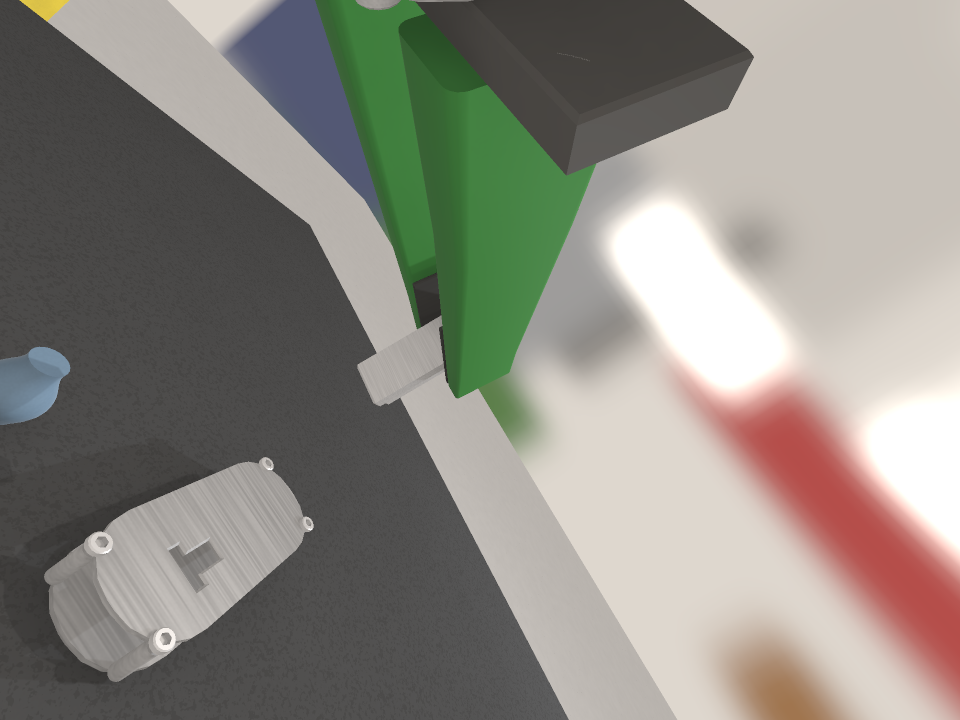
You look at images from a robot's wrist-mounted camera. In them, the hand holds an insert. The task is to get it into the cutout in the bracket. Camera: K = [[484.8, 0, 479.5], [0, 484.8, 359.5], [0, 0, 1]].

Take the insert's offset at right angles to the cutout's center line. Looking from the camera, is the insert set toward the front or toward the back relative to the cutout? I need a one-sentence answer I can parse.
It is set toward the back.

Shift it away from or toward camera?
Toward

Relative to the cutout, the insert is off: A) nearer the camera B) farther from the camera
B

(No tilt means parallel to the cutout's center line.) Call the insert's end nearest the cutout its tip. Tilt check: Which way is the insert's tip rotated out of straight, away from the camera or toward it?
The tip is rotated 7° toward the camera.

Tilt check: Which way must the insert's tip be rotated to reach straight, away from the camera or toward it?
The tip must be rotated 7° away from the camera.

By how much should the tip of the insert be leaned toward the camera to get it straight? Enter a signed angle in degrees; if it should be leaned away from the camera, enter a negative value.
-7°

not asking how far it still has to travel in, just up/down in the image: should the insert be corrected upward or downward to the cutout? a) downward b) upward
a

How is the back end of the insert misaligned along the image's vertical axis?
Tilted down

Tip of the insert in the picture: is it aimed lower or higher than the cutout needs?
higher
